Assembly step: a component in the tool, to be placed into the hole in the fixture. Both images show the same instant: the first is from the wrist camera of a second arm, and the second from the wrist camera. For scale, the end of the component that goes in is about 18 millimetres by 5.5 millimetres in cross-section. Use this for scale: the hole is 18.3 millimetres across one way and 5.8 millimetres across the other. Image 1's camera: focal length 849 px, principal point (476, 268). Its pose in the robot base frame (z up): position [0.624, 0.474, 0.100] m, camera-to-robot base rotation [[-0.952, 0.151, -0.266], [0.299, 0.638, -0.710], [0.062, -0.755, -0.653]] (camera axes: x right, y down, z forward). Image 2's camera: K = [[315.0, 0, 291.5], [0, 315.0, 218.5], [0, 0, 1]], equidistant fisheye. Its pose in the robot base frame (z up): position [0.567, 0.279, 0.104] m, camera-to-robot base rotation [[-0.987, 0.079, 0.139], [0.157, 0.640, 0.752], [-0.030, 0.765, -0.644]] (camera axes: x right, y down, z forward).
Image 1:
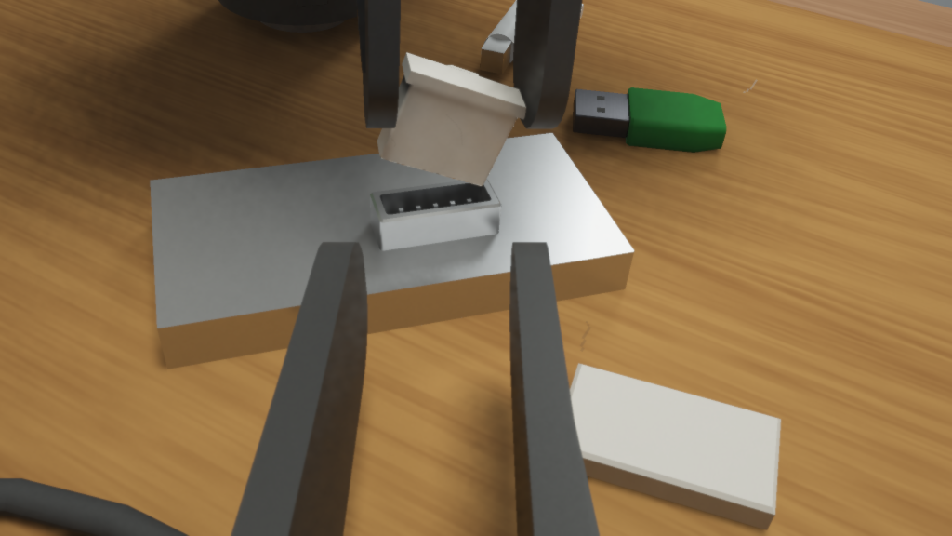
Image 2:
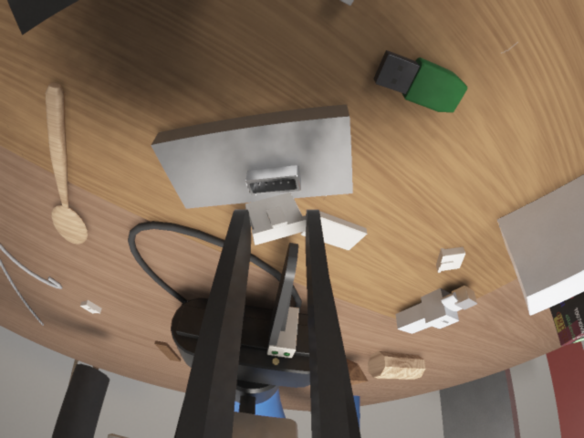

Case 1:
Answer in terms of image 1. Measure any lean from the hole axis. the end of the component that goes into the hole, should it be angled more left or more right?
right

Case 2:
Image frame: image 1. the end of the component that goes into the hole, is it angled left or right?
left

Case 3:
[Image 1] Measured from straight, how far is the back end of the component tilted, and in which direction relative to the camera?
5°, away from the camera

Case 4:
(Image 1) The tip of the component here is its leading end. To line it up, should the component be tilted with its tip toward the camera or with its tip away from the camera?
Tilt it 5° with its tip away from the camera.

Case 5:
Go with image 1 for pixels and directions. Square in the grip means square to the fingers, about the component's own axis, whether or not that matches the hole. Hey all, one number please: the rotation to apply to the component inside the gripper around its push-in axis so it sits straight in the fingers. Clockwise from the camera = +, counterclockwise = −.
2°

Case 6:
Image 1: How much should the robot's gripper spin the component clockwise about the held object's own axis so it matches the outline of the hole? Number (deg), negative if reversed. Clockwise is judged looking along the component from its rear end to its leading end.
-8

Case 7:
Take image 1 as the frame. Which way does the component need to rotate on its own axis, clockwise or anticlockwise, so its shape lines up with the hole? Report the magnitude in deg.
Anticlockwise, 8°

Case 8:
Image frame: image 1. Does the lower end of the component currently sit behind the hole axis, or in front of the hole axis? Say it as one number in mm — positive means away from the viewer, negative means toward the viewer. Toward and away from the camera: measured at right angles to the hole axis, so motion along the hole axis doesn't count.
-1

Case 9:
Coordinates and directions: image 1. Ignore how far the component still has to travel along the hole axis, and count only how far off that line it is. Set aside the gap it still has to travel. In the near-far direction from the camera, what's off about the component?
It's too near the camera.

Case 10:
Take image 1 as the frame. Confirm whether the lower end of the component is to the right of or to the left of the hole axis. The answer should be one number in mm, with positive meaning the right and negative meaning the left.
-1

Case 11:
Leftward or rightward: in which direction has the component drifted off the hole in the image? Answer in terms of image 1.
Leftward

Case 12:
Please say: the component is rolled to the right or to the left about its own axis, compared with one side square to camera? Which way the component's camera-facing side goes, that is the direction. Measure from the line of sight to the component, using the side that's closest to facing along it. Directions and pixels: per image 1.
Right
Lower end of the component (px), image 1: (430, 164)
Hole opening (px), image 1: (435, 197)
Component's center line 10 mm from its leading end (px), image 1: (454, 112)
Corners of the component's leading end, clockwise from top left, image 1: (376, 140), (477, 169), (483, 187), (379, 159)
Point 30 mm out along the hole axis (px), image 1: (442, 30)
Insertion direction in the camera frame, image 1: [-0.06, 0.76, 0.65]
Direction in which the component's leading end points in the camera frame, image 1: [-0.40, 0.75, 0.53]
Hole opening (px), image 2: (273, 186)
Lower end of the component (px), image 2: (268, 202)
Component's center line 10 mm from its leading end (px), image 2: (276, 220)
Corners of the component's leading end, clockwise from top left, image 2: (244, 203), (290, 191), (291, 201), (246, 213)
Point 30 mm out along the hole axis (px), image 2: (267, 249)
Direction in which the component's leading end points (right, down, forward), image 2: [-0.32, -0.70, 0.64]
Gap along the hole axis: 8 mm
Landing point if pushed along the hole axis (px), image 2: (270, 188)
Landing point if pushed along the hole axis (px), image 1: (429, 202)
